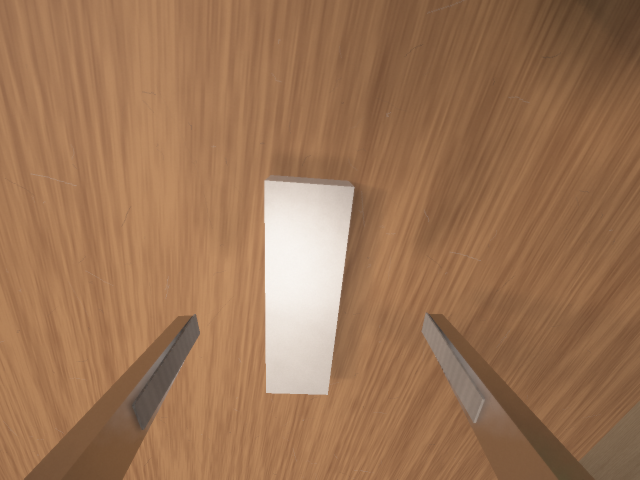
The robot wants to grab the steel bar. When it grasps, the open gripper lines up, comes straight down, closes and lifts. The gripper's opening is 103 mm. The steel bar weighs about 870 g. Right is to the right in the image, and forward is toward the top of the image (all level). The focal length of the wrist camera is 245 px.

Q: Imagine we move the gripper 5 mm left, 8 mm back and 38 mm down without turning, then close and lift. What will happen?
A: It's held firmly, and lifts cleanly.

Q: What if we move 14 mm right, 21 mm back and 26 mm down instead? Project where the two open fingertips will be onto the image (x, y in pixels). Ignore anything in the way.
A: (248, 321) and (422, 320)

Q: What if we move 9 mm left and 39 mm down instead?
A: (210, 279) and (382, 278)

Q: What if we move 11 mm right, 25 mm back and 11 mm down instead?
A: (237, 347) and (428, 345)
